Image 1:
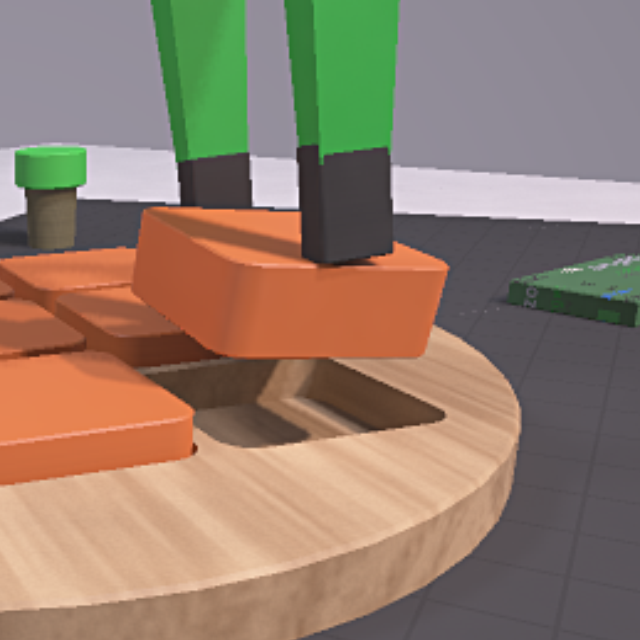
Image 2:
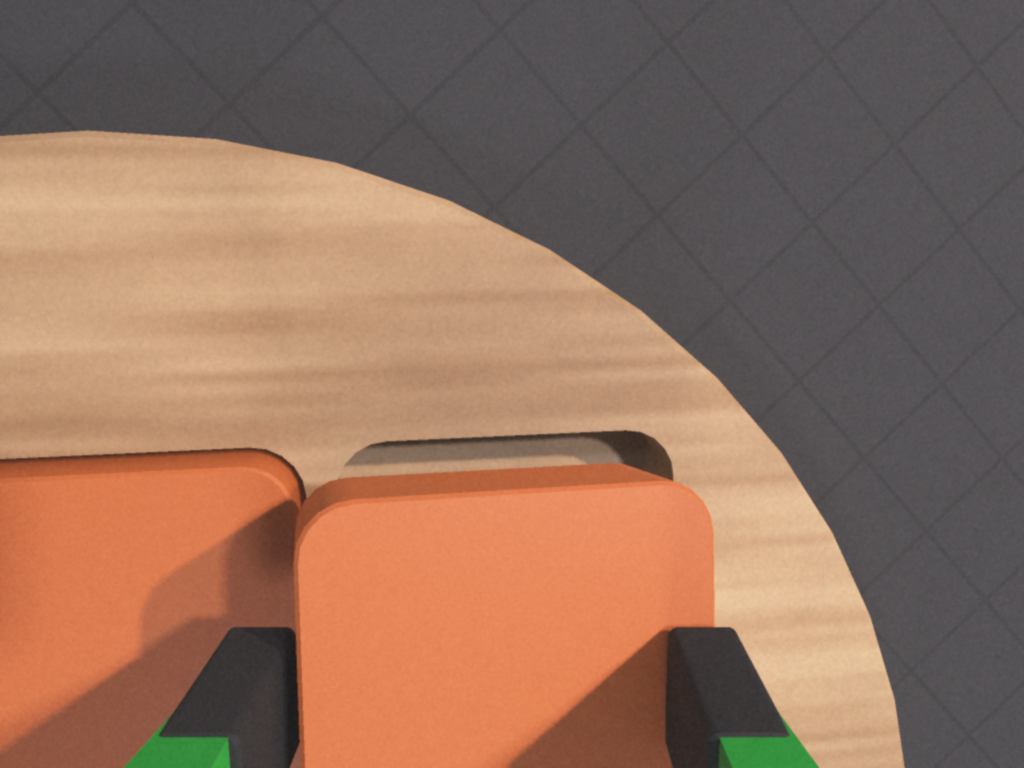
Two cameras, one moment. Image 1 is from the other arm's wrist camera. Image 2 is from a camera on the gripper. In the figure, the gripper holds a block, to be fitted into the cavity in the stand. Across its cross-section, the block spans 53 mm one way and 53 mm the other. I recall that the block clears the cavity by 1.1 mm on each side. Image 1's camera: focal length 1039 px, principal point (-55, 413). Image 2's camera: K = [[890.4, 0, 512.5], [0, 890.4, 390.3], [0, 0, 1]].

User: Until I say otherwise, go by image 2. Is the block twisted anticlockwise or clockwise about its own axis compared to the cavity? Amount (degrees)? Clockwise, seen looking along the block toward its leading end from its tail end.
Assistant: Clockwise, 1°
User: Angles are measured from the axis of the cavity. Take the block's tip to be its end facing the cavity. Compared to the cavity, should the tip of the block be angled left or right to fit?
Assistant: Right.
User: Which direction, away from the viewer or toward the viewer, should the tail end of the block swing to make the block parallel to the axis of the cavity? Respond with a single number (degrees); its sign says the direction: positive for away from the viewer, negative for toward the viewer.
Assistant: 5
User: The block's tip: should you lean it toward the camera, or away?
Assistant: toward
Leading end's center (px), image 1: (268, 320)
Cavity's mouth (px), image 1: (280, 396)
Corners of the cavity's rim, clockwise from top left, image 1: (123, 376), (317, 352), (463, 418), (232, 452)
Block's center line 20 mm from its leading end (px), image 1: (286, 236)
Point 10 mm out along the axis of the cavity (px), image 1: (283, 355)
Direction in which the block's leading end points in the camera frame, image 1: [-0.08, 0.92, 0.39]
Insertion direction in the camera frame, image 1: [0.04, 0.94, 0.34]
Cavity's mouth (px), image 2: (511, 599)
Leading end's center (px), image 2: (486, 650)
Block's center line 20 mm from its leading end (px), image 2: (518, 701)
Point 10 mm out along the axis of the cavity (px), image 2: (520, 623)
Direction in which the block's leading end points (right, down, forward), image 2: [-0.23, -0.04, 0.97]
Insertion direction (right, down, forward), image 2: [-0.14, -0.15, 0.98]
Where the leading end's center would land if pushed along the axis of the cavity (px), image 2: (474, 604)
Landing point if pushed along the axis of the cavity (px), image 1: (264, 388)
